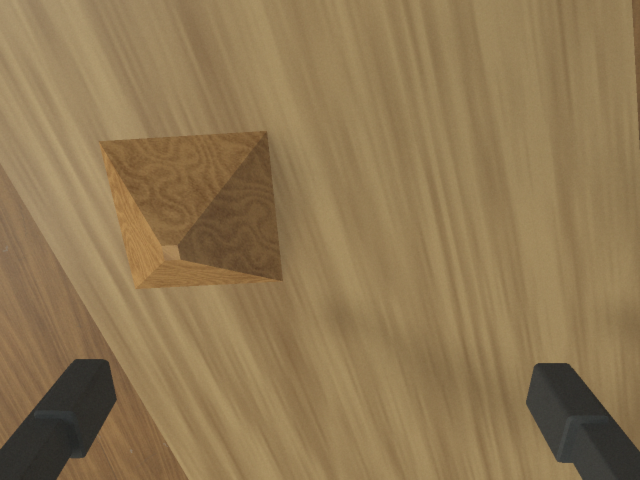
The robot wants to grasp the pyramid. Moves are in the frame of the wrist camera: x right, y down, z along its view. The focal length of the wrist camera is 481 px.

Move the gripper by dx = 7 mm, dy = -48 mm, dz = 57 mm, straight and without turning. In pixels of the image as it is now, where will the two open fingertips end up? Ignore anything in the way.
(204, 194) and (477, 196)

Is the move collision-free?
No

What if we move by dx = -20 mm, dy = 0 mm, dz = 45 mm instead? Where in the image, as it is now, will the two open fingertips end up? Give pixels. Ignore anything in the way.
(112, 339) and (405, 341)

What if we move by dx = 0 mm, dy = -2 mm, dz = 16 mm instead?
(140, 356) and (502, 359)

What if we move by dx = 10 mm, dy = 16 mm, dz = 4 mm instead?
(165, 441) and (564, 445)
